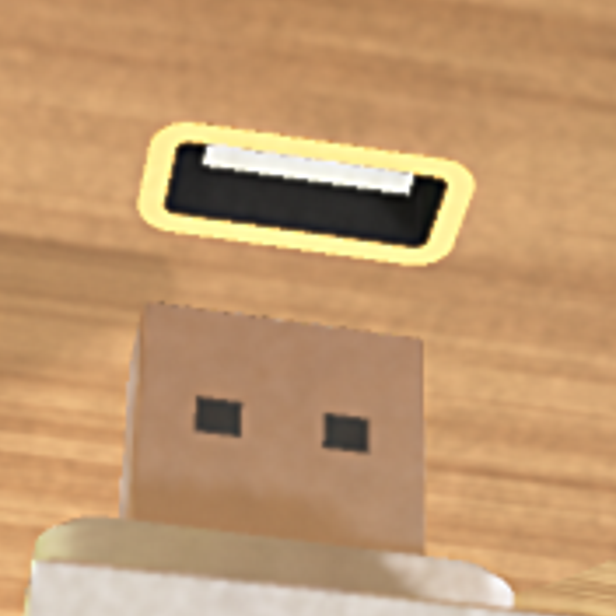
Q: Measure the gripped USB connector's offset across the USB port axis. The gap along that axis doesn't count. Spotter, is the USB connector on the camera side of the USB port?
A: Yes
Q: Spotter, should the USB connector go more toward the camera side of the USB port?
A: No
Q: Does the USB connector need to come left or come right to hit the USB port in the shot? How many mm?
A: Right, 1 mm
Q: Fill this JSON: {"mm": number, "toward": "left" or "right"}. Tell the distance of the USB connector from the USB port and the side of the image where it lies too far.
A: {"mm": 1, "toward": "left"}
